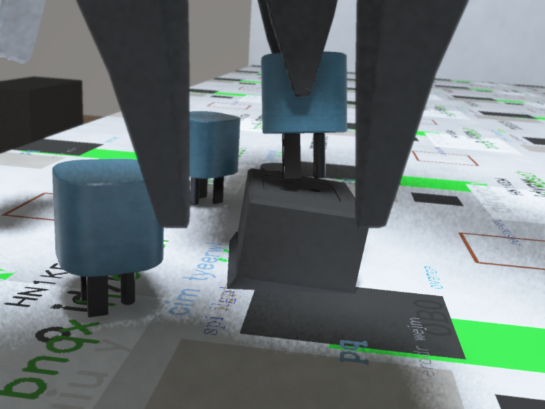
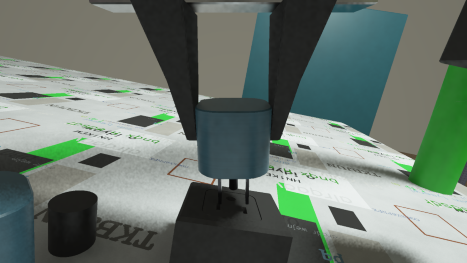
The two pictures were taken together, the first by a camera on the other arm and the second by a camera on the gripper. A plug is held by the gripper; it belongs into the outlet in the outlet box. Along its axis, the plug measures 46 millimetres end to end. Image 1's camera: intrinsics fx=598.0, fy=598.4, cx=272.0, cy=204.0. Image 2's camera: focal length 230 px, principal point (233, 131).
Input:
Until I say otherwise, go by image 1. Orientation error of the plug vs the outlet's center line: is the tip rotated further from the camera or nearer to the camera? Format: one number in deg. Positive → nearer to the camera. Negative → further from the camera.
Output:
9

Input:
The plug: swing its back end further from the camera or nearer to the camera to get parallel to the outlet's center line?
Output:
Nearer

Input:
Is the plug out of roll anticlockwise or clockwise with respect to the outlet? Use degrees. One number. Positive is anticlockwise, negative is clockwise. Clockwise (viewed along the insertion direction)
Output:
-2

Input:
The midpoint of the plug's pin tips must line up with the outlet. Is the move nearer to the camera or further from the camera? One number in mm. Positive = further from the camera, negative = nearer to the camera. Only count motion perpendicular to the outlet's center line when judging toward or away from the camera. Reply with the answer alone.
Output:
0

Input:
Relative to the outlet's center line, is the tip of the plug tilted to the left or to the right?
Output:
Right

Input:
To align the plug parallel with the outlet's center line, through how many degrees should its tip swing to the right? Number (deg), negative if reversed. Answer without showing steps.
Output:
-12
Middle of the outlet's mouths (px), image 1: (300, 188)
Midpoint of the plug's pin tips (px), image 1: (304, 178)
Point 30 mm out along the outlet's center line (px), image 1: (314, 112)
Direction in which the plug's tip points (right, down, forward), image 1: [0.02, 0.99, 0.11]
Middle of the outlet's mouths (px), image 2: (231, 203)
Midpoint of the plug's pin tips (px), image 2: (233, 194)
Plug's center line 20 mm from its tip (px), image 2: (233, 158)
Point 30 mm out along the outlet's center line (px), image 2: (242, 145)
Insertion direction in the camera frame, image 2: [-0.17, 0.98, 0.12]
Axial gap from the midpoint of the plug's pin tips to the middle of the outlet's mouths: 4 mm
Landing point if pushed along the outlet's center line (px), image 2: (232, 202)
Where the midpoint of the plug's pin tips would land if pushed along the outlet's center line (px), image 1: (302, 188)
